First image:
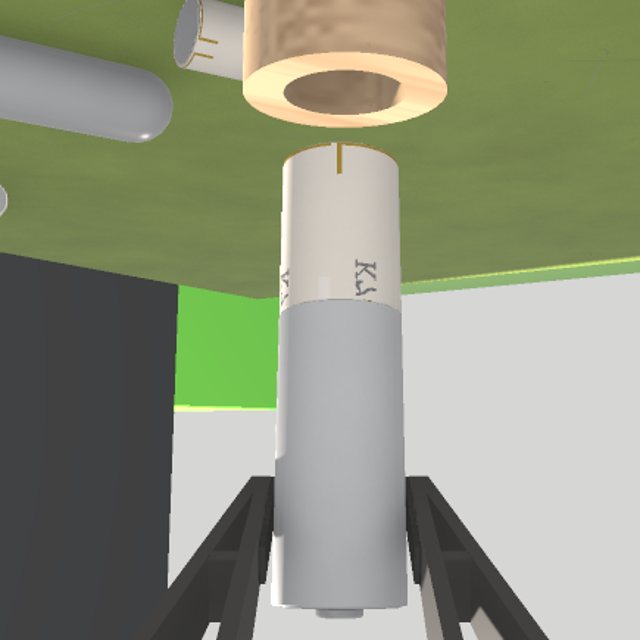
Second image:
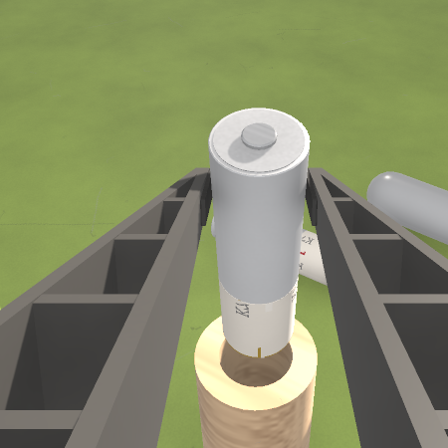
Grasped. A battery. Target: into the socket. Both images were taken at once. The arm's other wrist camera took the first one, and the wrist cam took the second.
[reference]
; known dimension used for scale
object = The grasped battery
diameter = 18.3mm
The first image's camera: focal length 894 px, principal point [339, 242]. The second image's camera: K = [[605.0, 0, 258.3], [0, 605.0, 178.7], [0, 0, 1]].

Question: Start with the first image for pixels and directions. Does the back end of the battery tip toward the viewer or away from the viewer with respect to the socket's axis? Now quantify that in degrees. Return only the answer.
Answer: Toward, 8.7°
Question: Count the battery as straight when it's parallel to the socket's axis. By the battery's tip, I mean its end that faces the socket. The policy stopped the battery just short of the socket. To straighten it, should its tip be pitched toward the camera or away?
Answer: Its tip should be pitched toward the camera.
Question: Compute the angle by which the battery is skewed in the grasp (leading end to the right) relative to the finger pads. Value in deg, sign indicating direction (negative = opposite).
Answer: 0.2
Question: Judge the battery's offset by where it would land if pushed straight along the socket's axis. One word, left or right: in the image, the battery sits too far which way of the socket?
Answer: left
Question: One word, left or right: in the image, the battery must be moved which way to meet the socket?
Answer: right
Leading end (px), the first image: [340, 166]
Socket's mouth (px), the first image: [344, 94]
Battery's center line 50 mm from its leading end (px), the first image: [339, 491]
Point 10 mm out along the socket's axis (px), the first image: [344, 153]
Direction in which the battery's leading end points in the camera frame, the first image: [0.00, -0.94, 0.35]
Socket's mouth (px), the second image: [255, 354]
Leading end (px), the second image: [258, 325]
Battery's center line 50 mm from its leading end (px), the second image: [258, 195]
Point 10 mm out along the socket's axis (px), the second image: [255, 330]
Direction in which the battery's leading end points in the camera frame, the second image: [0.00, 0.69, 0.72]
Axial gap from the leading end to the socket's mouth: 12.2 mm
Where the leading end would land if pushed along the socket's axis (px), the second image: [258, 354]
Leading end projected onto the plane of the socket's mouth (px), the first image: [340, 93]
